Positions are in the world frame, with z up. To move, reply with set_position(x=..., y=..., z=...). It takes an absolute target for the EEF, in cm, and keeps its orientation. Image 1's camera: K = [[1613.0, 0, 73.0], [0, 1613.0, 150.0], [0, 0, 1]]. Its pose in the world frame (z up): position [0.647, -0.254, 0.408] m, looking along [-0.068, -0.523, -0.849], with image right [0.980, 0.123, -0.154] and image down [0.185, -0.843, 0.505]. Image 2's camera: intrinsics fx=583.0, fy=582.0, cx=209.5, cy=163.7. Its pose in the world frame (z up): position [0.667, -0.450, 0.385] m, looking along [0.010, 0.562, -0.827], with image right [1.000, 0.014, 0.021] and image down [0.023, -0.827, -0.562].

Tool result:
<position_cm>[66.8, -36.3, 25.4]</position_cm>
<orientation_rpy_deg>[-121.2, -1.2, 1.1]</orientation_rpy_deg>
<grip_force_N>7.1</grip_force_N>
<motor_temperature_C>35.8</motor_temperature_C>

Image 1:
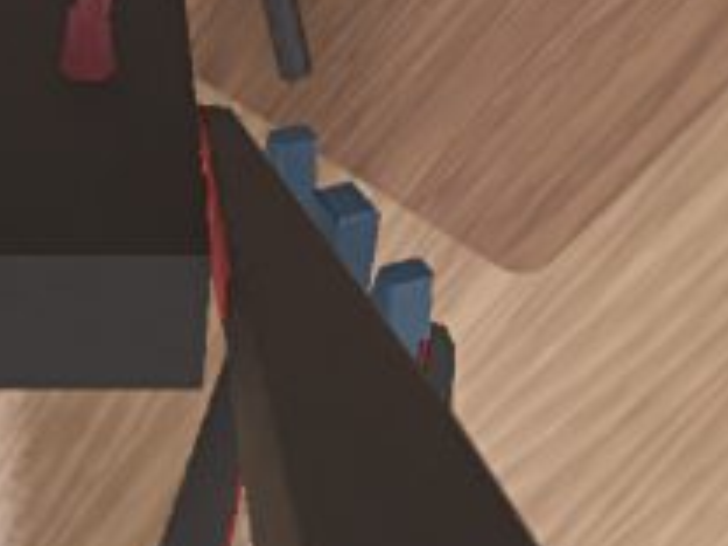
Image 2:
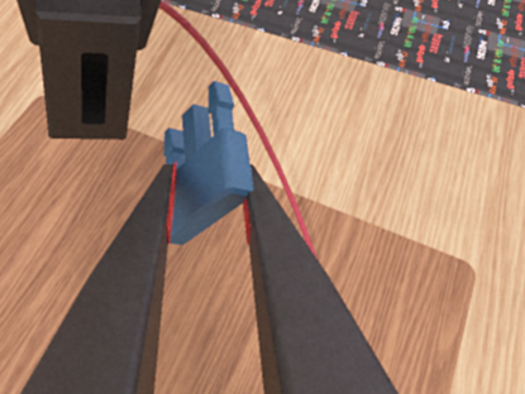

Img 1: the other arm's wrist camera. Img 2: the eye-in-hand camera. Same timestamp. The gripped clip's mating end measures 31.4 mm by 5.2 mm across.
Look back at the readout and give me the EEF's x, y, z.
[66.8, -36.3, 25.4]
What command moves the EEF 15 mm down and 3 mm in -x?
set_position(x=66.5, y=-36.3, z=23.9)
